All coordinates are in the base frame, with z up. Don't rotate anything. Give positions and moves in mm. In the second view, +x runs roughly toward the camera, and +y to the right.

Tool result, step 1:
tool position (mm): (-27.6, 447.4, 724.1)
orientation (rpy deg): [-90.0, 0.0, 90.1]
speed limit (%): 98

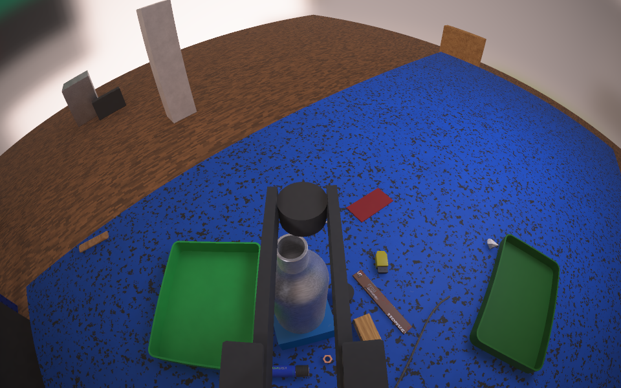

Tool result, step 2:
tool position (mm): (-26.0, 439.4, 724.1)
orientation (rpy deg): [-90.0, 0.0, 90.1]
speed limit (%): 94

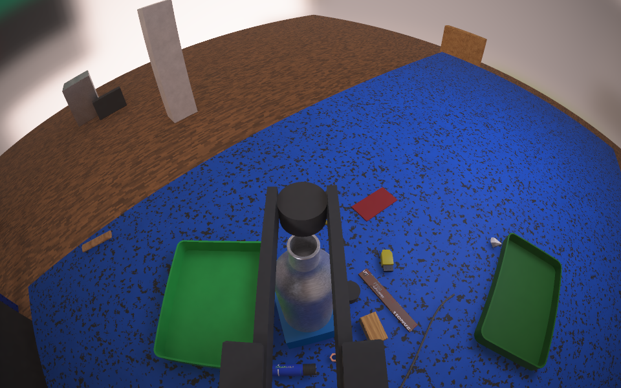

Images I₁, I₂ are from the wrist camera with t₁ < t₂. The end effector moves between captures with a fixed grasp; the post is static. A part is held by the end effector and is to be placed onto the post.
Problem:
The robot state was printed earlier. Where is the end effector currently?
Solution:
(-26.0, 439.4, 724.1)
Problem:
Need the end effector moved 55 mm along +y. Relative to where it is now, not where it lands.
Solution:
(0.0, 55.0, 0.0)
